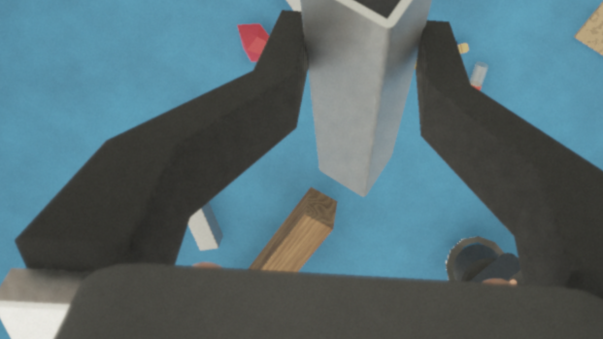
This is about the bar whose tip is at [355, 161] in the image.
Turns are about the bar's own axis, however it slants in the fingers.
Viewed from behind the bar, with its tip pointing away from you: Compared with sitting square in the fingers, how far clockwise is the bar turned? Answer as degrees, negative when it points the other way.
+29
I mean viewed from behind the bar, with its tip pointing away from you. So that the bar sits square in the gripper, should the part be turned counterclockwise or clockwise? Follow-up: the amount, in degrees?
Counterclockwise, 29 degrees
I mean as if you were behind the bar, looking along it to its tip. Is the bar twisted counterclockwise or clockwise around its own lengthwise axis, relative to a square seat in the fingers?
Clockwise
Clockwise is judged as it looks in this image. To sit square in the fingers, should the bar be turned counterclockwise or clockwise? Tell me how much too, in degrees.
Counterclockwise, 29 degrees
